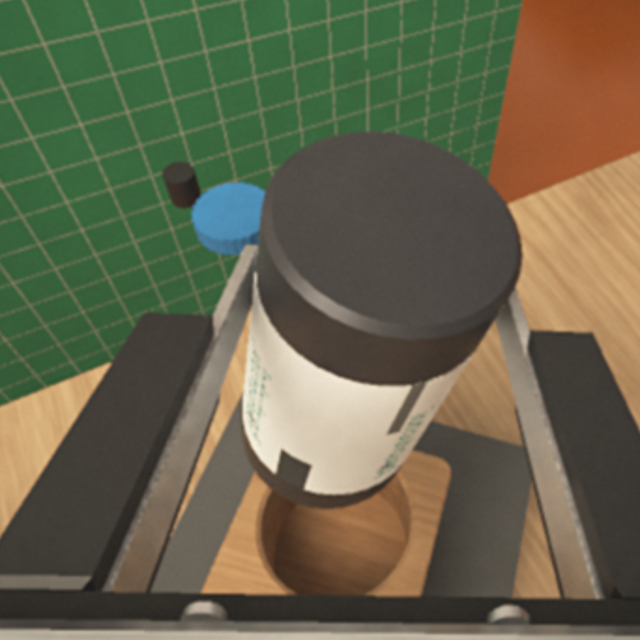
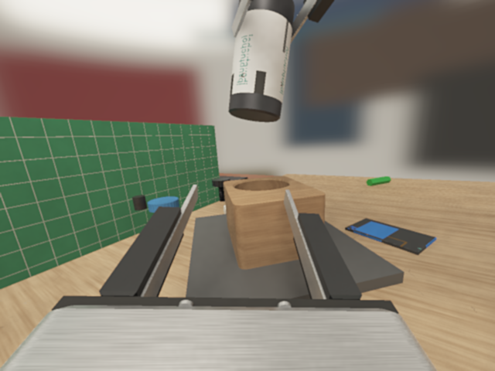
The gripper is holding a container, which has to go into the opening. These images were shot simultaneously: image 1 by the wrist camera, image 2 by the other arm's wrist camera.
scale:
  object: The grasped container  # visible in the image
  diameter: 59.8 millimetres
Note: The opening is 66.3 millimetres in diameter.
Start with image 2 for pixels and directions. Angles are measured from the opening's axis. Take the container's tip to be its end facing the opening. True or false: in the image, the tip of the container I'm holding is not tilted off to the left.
False
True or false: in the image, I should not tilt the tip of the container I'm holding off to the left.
True
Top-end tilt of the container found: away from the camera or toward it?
The top end is tilted 5.4° away from the camera.
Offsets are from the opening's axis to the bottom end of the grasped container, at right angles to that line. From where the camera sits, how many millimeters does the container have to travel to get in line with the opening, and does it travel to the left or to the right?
5.0 mm, to the right
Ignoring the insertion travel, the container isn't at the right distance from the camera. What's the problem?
It's too far from the camera.
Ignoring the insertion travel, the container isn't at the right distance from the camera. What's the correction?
Bring it closer to the camera.
